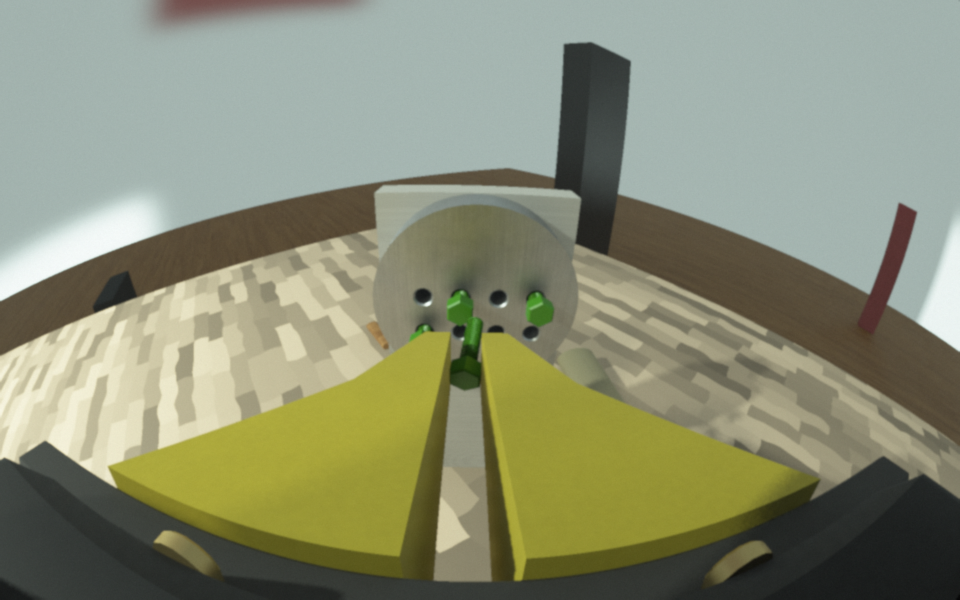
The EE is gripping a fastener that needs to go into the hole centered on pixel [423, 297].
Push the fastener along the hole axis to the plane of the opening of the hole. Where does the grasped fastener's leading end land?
(475, 302)

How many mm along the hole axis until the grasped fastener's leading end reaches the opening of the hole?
12.0 mm

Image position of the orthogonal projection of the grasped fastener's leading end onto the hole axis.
(418, 317)

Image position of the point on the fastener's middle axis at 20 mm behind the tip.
(465, 375)

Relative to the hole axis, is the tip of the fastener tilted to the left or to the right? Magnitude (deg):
right, 7 degrees

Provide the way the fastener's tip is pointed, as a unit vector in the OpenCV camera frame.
[0.13, -0.61, 0.78]

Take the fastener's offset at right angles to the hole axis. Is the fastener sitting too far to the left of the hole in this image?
No

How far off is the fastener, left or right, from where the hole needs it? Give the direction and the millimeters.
16.8 mm right

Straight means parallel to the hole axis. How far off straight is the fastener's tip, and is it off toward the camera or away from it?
10°, toward the camera

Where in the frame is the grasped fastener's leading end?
(475, 322)

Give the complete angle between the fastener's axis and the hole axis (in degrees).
12 degrees
